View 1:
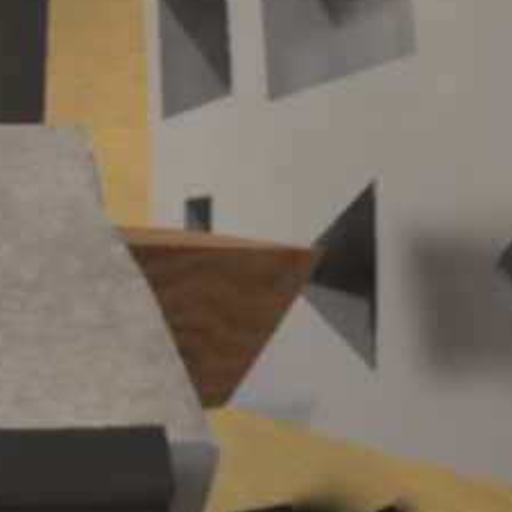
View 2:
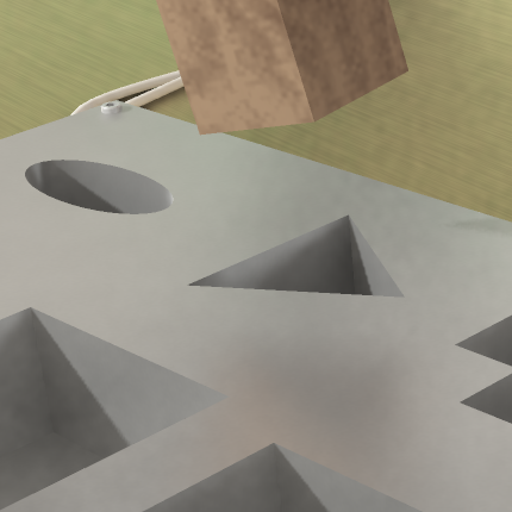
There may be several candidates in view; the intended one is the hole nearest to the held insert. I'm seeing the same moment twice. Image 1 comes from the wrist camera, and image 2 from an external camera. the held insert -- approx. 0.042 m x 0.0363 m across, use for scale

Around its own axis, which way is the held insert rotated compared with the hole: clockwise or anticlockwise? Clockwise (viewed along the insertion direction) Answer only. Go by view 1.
clockwise
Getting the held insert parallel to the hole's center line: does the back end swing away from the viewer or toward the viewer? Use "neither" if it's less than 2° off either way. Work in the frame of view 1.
away
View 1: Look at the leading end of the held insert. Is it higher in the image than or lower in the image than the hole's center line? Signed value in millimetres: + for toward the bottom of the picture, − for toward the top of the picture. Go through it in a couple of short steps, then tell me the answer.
Leading end at (239, 295), hole at (341, 275)
Gap along the axis ≈ 29.8 mm
Pushed straight in, it lands at (345, 290)
Its miss has a component of 15.3 px toward the bottom of the picture
Scale that way ≈ 4.36 px/mm
Offset = 15.3 / 4.36 = 3.5 mm
So: 3.5
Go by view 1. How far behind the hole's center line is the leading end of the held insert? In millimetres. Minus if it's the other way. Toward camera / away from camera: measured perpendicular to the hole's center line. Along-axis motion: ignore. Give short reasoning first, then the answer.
View 1: leading end at (239, 295), hole at (341, 275)
View 2: leading end at (307, 108), hole at (313, 264)
Let g be the gap along the axis, d the offset away from view 1's camera, and s the offset downward in view 1
s ≈ 3.5 mm
In view 1 it looks 21.9 mm out along the axis: 0.76 g + 0.65 d - 0.01 s = 21.9
In view 2 it looks 28.7 mm out along the axis: 0.92 g - 0.29 d + 0.28 s = 28.7
Solving: g = 29.8 mm, d = -1.1 mm
So: -1.1
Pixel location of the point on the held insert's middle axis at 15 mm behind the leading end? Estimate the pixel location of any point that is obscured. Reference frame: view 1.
(190, 297)
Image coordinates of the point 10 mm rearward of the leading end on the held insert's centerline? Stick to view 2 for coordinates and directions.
(291, 56)
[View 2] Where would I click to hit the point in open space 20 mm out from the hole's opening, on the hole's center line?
(304, 165)
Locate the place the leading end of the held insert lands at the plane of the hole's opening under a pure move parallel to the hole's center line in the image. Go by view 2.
(321, 256)
